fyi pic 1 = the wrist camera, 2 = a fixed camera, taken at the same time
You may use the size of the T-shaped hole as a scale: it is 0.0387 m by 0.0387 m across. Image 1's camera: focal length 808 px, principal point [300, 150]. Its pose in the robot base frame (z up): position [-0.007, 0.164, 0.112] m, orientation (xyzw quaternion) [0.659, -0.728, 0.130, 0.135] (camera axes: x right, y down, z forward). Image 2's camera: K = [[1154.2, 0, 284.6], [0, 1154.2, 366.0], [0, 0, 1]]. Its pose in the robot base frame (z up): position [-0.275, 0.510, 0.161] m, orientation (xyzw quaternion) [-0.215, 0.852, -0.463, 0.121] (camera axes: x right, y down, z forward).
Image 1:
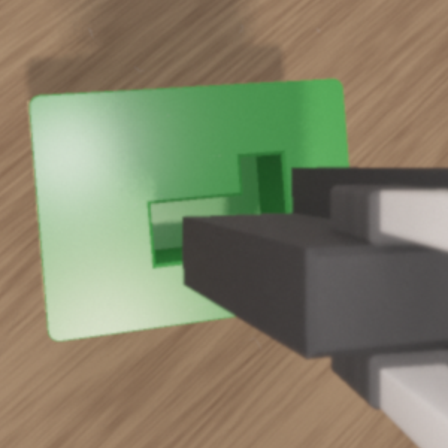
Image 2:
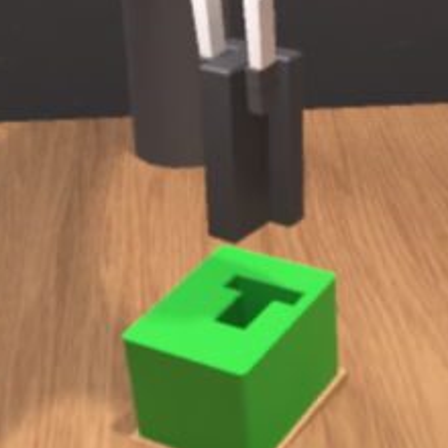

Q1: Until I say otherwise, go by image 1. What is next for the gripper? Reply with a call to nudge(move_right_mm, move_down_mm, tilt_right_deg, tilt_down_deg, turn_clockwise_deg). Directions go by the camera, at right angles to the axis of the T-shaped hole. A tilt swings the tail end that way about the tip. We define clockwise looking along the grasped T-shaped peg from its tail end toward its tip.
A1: nudge(-1.1, -1.0, -5, 1, -5)
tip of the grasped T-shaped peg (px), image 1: [259, 246]
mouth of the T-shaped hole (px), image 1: [221, 227]
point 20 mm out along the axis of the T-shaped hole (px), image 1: [236, 233]
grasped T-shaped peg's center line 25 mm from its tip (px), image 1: [297, 257]
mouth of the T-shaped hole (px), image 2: [250, 302]
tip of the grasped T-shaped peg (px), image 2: [246, 226]
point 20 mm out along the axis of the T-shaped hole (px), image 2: [247, 266]
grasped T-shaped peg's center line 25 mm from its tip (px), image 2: [245, 174]
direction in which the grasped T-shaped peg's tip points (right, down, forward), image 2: [0.01, 0.84, 0.54]
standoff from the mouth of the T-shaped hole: 41.4 mm
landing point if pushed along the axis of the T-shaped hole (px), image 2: [253, 302]
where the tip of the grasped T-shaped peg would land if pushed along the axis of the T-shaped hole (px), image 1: [225, 230]
